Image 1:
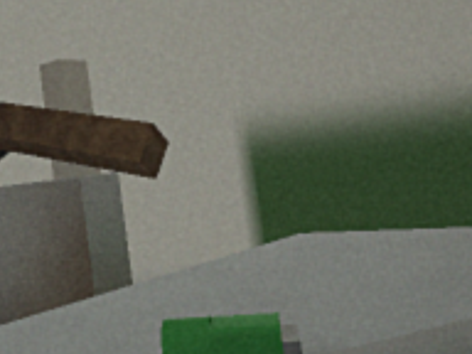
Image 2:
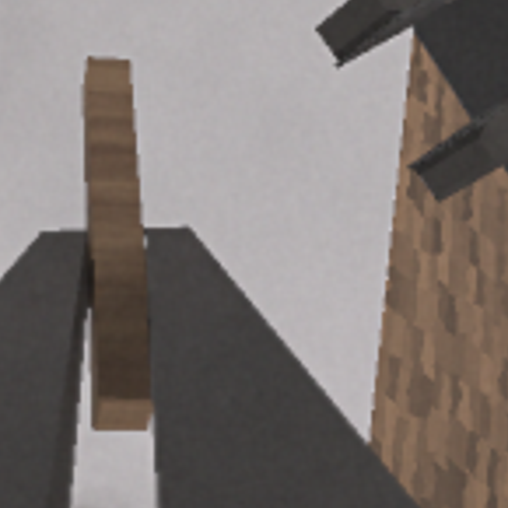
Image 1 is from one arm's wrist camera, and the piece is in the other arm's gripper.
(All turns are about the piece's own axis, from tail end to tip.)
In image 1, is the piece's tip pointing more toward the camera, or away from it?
toward

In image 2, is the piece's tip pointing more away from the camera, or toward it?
away

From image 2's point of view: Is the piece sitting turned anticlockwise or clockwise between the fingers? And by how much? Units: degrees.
clockwise, 9.2 degrees

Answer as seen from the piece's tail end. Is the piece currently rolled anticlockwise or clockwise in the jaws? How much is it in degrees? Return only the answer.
clockwise, 9.2 degrees
